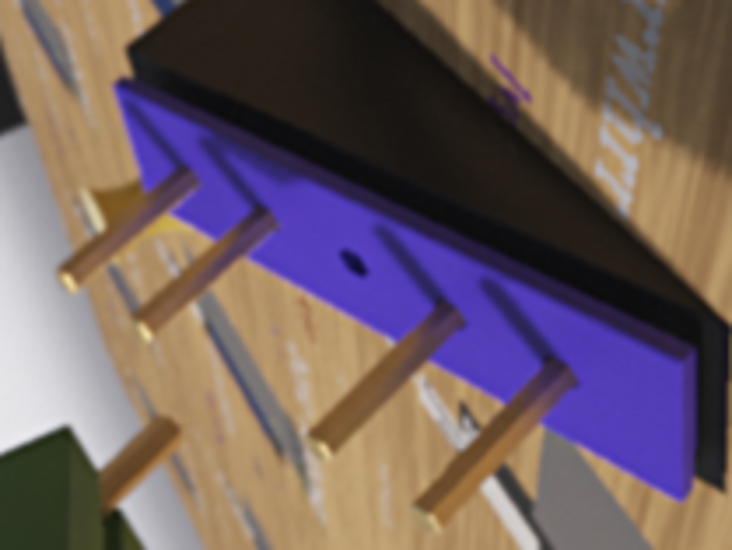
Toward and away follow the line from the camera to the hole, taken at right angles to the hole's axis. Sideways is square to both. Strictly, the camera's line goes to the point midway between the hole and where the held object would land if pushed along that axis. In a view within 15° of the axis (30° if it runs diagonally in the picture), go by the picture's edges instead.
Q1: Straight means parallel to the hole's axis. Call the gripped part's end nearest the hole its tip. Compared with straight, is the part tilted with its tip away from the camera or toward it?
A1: It's tilted with its tip away from the camera.
